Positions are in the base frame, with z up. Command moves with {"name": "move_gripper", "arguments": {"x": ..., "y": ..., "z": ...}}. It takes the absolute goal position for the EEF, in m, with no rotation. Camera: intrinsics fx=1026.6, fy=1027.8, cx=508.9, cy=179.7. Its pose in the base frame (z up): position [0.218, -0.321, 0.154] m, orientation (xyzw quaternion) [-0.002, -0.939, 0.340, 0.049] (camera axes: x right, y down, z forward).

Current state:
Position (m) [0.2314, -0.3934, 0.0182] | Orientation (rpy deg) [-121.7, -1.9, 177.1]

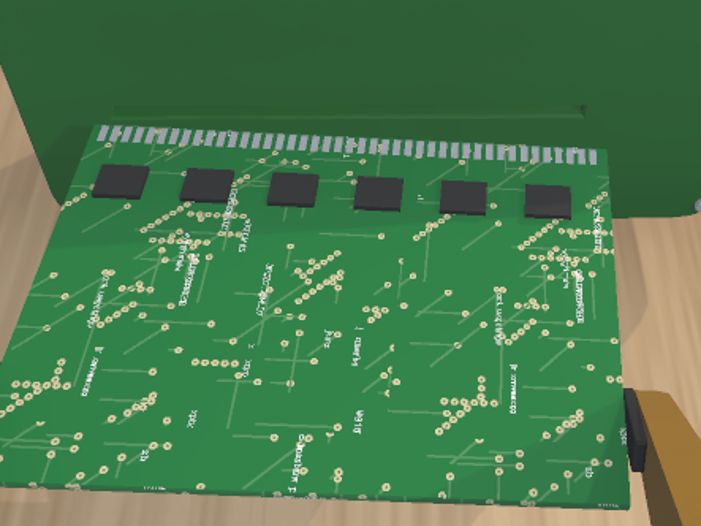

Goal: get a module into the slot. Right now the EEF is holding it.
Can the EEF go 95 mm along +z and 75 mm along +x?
{"name": "move_gripper", "arguments": {"x": 0.3064, "y": -0.3934, "z": 0.1132}}
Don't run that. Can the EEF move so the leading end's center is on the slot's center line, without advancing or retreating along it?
{"name": "move_gripper", "arguments": {"x": 0.2317, "y": -0.3934, "z": 0.0079}}
